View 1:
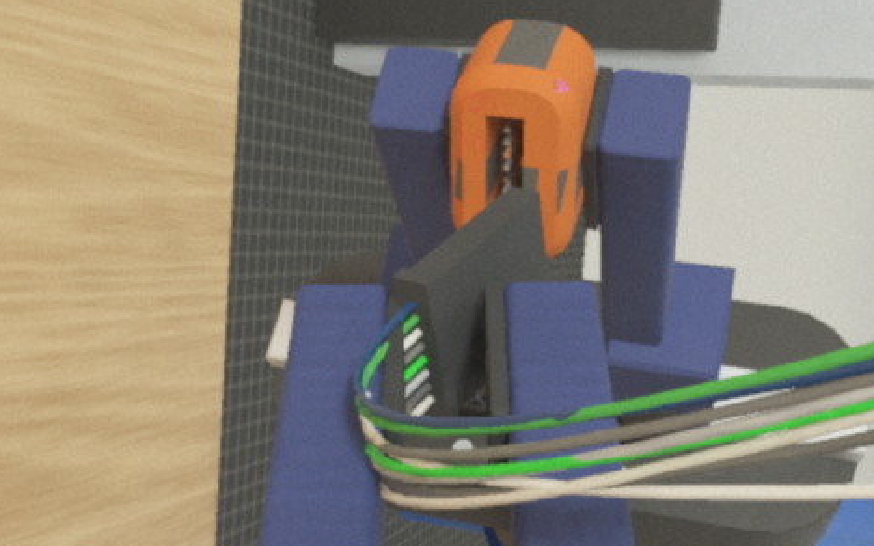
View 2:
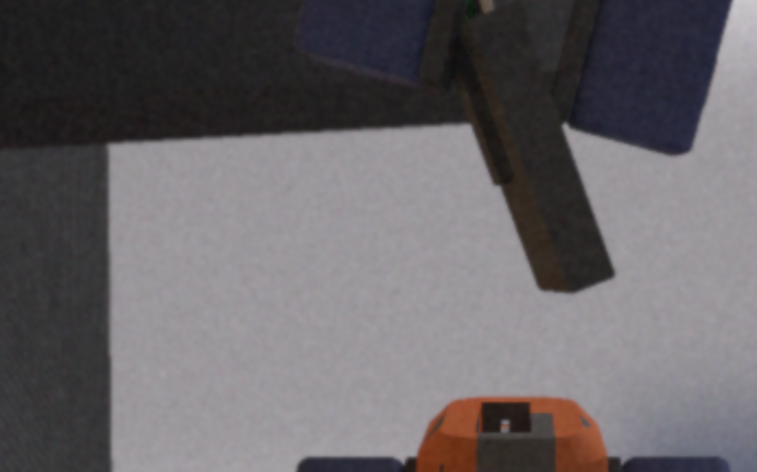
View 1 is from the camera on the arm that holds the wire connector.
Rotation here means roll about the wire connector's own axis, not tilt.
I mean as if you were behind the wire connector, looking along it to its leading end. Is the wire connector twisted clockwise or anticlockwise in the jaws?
anticlockwise
